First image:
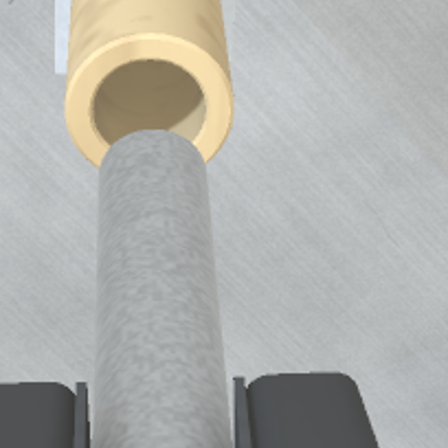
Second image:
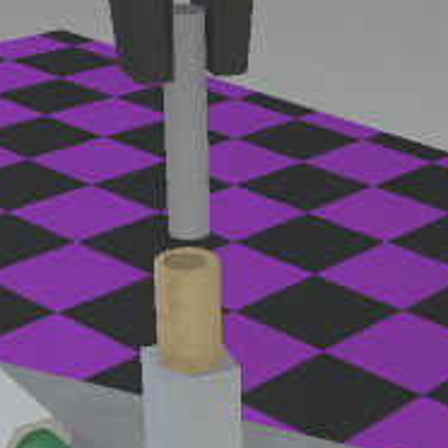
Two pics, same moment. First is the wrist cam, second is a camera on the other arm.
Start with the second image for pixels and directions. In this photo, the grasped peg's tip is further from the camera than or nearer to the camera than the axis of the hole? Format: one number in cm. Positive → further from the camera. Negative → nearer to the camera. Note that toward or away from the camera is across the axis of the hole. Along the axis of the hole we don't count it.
-0.19
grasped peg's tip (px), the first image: (152, 176)
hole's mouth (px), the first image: (149, 112)
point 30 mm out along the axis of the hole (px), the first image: (155, 297)
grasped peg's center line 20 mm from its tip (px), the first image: (157, 306)
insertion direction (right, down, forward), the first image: [-0.01, -0.46, 0.89]
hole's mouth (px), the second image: (186, 260)
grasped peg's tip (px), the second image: (189, 231)
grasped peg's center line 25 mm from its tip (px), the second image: (186, 130)
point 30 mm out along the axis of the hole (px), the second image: (182, 141)
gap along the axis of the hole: 0.83 cm
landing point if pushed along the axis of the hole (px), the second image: (190, 263)
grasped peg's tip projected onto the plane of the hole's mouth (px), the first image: (151, 131)
